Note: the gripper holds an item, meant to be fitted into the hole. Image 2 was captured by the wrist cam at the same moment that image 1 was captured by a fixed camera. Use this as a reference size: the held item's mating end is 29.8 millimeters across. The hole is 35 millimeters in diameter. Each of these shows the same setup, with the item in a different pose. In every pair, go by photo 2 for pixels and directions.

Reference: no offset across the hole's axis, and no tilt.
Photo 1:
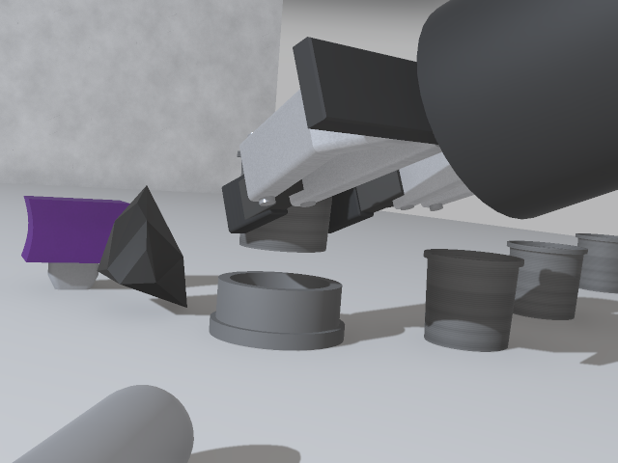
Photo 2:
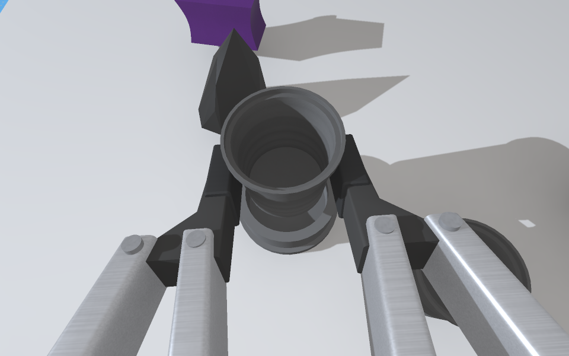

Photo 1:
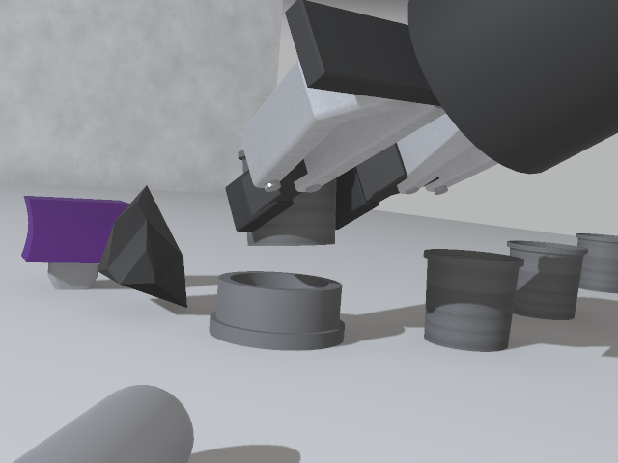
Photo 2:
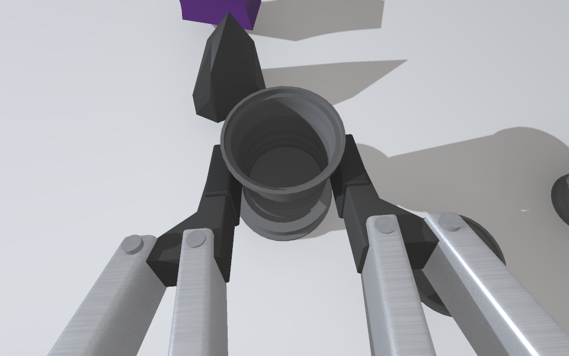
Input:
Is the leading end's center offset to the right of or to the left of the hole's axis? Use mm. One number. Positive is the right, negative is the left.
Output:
+1.3
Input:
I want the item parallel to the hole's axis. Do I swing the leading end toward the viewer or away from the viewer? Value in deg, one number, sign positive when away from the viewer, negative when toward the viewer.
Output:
+6
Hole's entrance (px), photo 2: (282, 182)
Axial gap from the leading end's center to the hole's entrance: 12.8 mm
